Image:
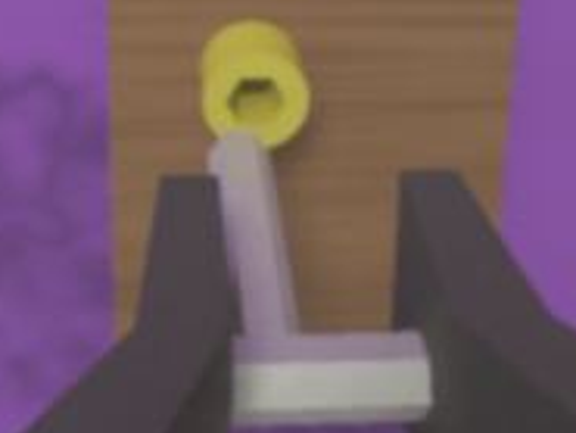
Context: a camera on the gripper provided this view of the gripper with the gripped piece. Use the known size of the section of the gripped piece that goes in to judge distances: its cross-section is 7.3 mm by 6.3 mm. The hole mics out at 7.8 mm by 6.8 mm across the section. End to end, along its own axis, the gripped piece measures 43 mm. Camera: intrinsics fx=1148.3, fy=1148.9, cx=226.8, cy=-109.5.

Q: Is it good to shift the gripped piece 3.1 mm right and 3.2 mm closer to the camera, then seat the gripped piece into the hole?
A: Yes. It's already straight, so go ahead.
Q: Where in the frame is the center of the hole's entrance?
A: (256, 101)
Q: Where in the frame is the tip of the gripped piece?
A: (238, 152)
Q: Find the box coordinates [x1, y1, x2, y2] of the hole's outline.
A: [227, 77, 285, 126]
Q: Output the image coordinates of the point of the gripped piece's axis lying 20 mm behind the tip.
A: (250, 249)
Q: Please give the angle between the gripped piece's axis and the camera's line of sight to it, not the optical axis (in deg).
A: 30.0
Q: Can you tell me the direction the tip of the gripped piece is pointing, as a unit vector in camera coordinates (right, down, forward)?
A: [-0.05, -0.29, 0.96]
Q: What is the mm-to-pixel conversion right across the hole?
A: 7.9
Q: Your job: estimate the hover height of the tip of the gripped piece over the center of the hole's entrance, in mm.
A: 6.2
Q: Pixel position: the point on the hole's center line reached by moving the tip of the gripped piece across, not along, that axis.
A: (260, 125)
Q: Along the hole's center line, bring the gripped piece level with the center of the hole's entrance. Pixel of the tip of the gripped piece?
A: (235, 127)
